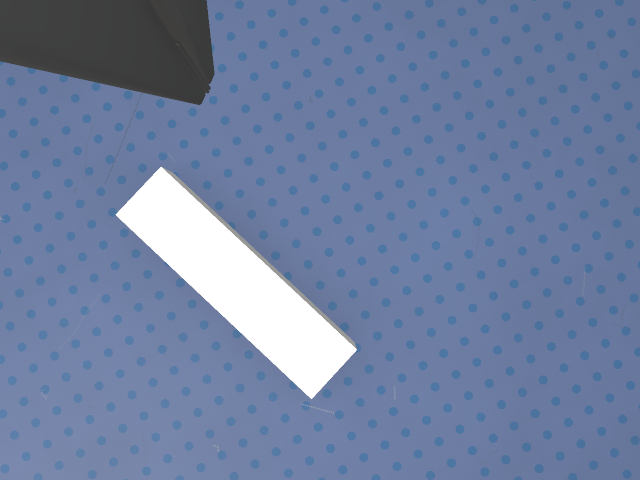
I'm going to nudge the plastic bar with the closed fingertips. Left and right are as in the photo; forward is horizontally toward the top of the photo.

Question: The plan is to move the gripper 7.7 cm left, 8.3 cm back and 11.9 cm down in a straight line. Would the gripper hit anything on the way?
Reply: Yes.
